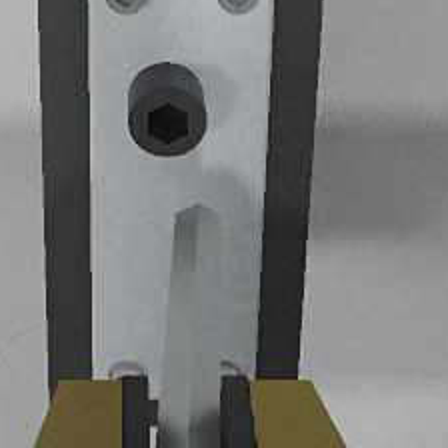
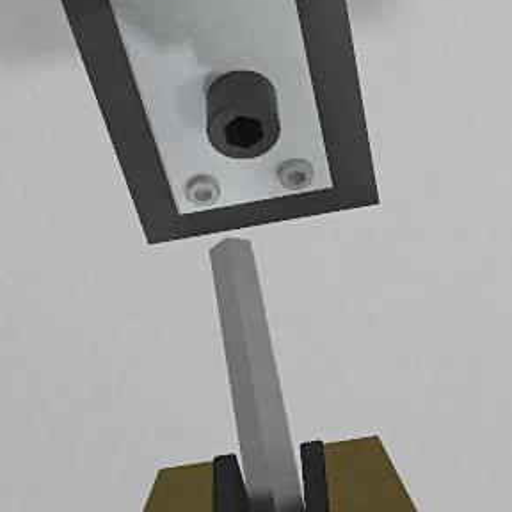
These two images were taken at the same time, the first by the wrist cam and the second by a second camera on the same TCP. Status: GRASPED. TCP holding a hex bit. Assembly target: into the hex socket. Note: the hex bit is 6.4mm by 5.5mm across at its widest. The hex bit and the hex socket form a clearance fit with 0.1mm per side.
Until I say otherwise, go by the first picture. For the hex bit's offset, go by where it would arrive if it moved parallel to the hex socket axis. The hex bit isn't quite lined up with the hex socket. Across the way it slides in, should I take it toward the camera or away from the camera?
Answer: toward
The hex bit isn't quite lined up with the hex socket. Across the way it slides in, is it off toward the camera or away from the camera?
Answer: away
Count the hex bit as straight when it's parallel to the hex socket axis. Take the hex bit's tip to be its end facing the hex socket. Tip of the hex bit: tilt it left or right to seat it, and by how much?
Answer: Left by 5°
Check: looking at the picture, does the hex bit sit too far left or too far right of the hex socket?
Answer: Too far right
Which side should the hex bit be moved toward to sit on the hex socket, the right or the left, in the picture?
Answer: left
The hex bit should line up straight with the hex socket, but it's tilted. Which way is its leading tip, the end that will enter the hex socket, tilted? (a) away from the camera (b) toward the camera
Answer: a
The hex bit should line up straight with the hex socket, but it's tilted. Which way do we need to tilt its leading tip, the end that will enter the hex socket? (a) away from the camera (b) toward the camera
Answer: b
